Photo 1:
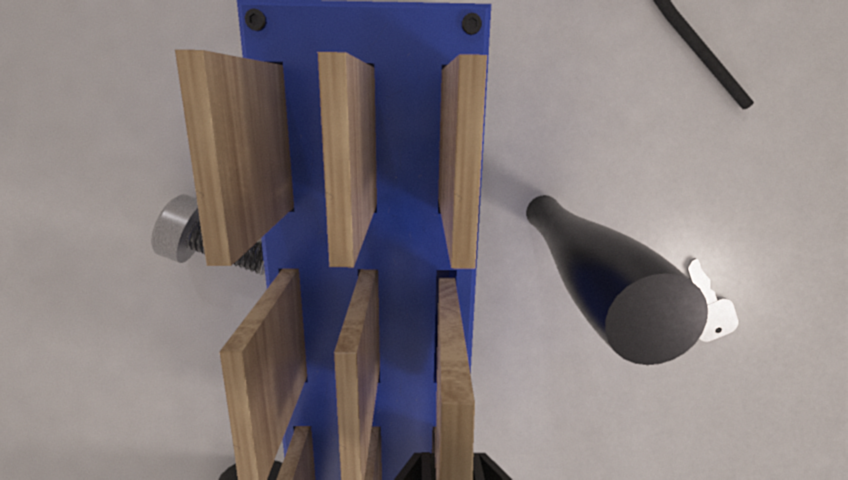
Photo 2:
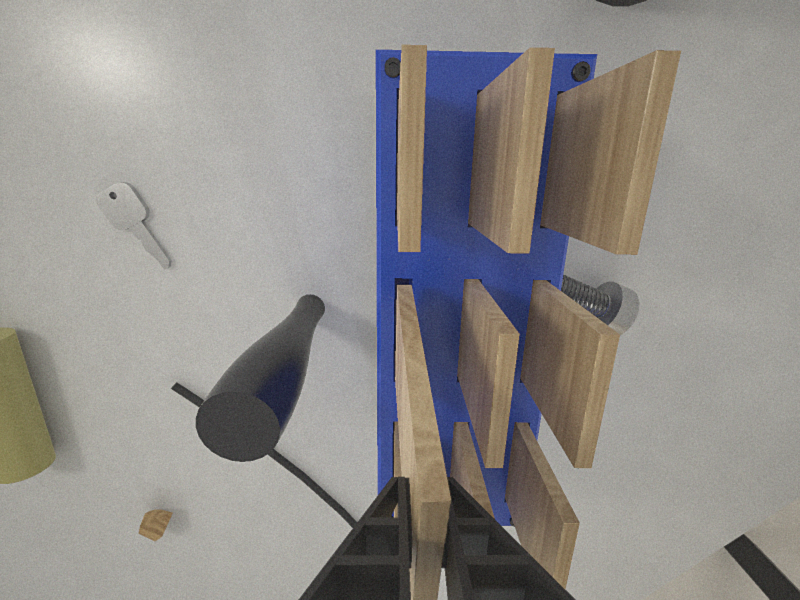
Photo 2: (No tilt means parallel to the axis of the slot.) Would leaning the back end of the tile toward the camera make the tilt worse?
No

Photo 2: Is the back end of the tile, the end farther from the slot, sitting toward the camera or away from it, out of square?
Away from it

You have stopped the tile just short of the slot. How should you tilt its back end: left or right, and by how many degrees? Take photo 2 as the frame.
Left, 2°

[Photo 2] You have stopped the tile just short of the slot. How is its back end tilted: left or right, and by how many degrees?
Right, 2°

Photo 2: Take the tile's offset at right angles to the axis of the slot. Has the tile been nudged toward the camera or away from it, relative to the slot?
Toward it

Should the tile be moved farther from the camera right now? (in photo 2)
Yes

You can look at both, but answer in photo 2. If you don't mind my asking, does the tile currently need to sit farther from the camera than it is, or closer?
farther
